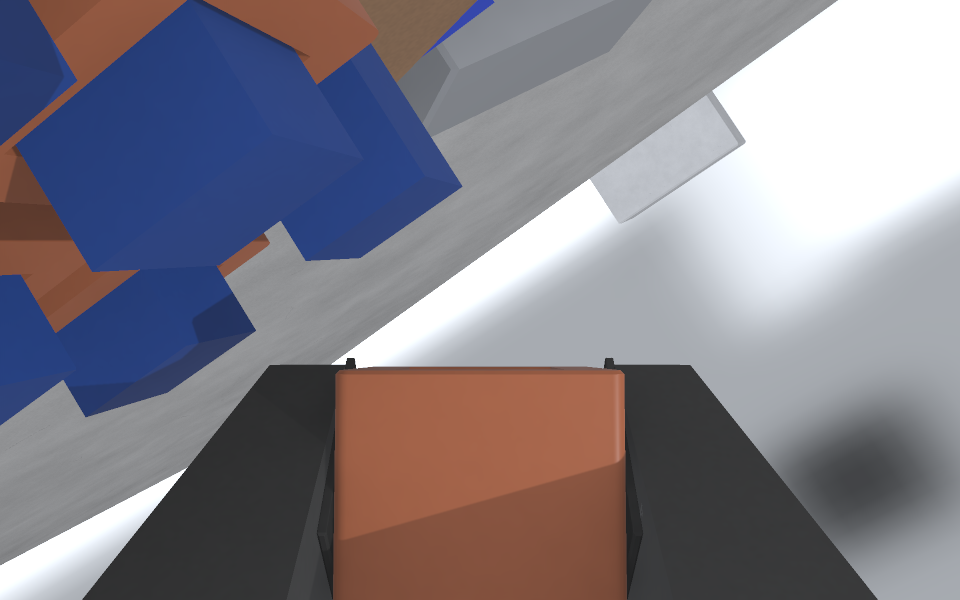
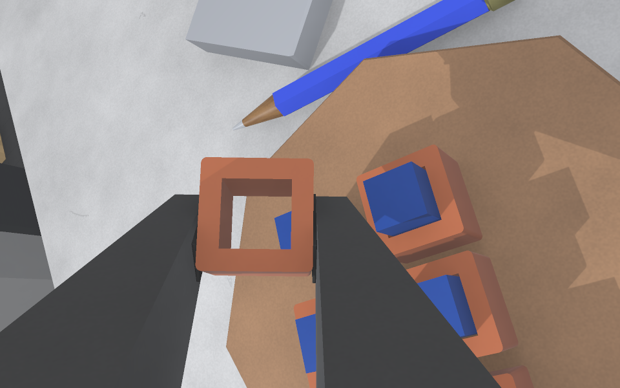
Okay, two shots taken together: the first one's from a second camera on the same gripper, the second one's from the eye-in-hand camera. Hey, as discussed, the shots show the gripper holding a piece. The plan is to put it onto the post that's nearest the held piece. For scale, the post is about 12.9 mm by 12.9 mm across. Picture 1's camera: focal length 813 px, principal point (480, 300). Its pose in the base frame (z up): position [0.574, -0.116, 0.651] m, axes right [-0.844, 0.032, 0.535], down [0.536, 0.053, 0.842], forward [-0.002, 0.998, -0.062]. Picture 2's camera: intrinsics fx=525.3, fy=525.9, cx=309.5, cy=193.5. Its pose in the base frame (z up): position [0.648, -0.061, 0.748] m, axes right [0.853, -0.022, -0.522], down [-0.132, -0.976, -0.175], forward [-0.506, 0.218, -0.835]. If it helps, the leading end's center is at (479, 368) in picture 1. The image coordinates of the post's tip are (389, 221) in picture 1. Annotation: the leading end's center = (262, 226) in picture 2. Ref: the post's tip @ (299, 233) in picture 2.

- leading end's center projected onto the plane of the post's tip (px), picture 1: (387, 221)
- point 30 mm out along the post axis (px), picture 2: (221, 217)
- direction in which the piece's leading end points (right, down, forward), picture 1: [0.00, -1.00, 0.07]
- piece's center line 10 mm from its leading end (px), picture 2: (258, 219)
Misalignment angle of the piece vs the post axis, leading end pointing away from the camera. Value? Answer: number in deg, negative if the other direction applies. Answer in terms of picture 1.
-1
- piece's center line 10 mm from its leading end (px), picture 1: (479, 479)
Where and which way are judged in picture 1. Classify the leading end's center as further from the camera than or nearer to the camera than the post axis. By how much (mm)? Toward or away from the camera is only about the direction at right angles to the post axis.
0.2 mm nearer
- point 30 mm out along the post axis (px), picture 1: (564, 499)
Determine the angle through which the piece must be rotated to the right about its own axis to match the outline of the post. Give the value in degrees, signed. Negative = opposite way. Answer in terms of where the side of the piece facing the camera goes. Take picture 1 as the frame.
-15
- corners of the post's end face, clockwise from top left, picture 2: (274, 217), (314, 201), (326, 249), (283, 265)
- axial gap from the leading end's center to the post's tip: 15.9 mm
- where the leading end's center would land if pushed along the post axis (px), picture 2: (299, 233)
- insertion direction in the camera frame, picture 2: [0.52, 0.17, 0.83]
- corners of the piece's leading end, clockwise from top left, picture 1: (333, 370), (372, 366), (587, 366), (626, 370)
